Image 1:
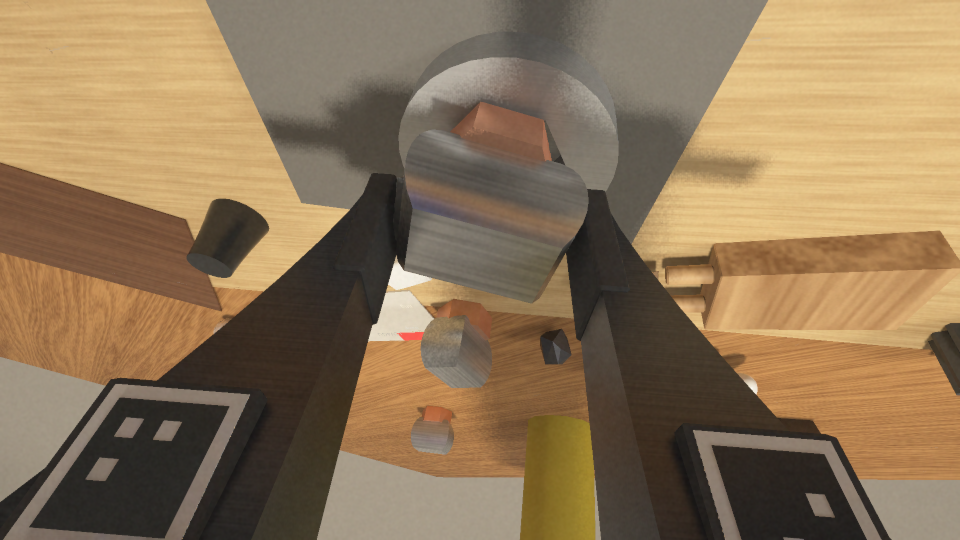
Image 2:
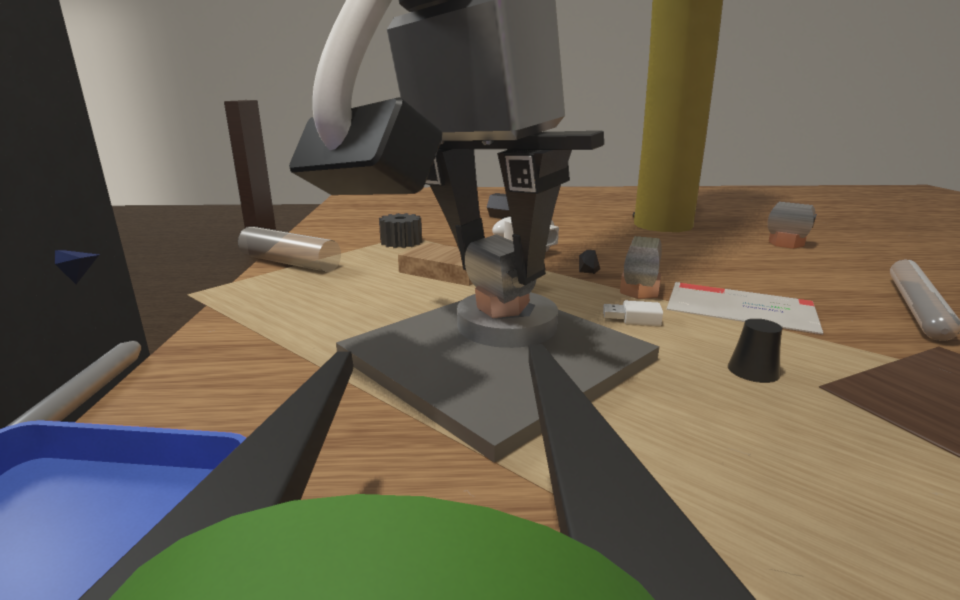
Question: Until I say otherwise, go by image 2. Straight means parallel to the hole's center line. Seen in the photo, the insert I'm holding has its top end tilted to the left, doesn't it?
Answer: Yes
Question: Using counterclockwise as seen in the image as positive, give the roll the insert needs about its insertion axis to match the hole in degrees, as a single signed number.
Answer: 10.0
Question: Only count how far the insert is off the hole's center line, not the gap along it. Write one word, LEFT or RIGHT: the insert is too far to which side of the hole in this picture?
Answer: LEFT
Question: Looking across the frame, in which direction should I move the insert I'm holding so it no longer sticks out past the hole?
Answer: To the right.
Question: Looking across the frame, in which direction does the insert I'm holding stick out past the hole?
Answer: To the left.
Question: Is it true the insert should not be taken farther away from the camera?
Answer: No
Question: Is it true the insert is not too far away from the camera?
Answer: Yes
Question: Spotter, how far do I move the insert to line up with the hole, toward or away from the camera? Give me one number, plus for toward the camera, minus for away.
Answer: -4.7 mm
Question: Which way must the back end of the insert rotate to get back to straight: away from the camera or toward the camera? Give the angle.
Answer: Away from the camera, 6.1°
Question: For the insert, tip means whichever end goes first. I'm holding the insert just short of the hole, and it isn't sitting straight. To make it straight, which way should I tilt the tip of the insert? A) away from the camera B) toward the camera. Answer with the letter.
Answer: B
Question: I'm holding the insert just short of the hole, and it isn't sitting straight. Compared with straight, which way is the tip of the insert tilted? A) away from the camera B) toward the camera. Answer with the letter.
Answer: A
